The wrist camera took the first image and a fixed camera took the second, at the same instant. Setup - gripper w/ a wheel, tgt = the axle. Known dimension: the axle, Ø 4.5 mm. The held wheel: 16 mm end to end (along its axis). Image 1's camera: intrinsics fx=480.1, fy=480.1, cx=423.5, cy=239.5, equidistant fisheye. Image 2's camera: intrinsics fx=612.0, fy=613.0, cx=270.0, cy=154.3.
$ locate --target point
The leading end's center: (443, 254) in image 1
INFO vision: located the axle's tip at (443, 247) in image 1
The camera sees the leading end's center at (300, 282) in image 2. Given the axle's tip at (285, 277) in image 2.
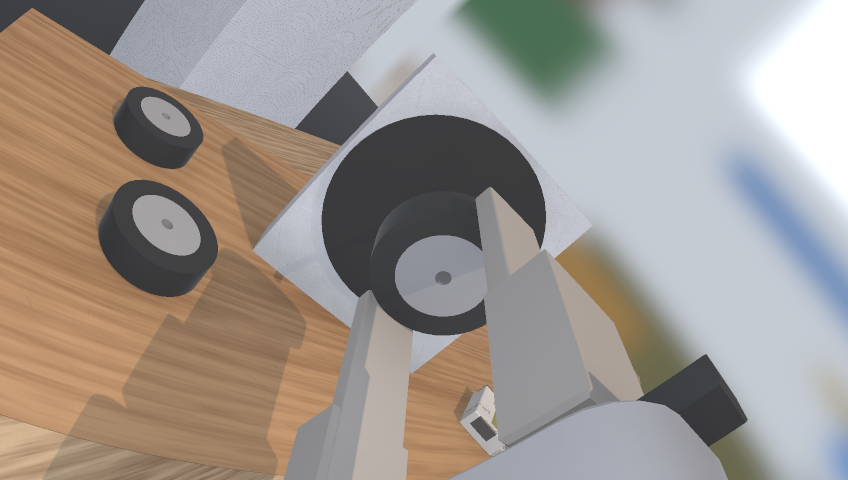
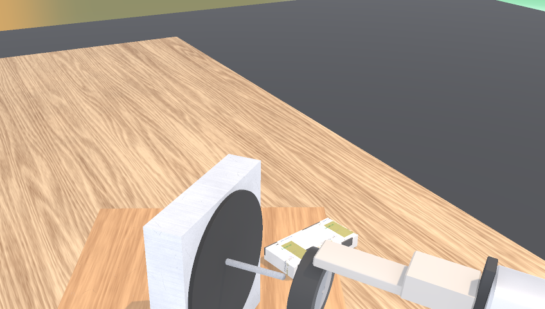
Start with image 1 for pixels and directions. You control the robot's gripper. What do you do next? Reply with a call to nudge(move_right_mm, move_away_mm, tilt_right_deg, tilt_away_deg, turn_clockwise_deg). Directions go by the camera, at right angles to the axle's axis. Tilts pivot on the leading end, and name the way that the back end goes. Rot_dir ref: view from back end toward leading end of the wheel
nudge(0.2, 3.8, 4, -3, 0)
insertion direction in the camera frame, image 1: [-0.03, -0.43, 0.90]
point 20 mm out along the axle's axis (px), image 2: (312, 284)
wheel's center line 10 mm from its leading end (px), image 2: (314, 287)
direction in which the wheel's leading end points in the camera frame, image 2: [-0.91, -0.26, 0.32]
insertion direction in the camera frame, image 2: [-0.92, -0.18, 0.36]
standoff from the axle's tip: 13 mm
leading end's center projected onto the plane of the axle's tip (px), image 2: (283, 277)
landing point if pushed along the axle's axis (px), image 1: (441, 239)

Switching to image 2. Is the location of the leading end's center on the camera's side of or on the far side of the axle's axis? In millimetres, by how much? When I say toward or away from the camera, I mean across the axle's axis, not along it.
4 mm to the camera's side

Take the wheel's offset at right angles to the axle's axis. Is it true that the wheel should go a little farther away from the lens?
Yes

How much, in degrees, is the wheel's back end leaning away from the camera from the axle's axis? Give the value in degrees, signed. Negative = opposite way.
3.1

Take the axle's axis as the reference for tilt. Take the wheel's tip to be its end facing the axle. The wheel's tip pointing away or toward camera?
toward
